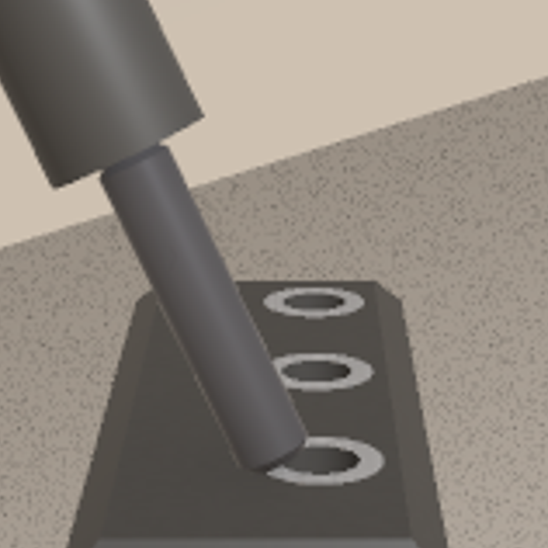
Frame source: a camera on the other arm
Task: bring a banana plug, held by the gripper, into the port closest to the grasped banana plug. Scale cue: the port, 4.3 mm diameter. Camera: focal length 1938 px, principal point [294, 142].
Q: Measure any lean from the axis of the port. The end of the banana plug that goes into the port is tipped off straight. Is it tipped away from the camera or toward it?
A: toward
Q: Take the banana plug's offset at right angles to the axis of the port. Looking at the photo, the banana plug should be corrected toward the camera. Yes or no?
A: No
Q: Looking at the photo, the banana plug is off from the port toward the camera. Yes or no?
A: Yes
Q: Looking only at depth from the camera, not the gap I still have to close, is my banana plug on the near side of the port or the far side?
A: It's on the near side.
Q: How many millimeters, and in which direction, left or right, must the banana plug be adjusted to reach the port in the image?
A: 2.2 mm, right
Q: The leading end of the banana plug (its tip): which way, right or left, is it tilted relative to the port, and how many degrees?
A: Right, 25°
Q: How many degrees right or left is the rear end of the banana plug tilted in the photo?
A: 25° left.
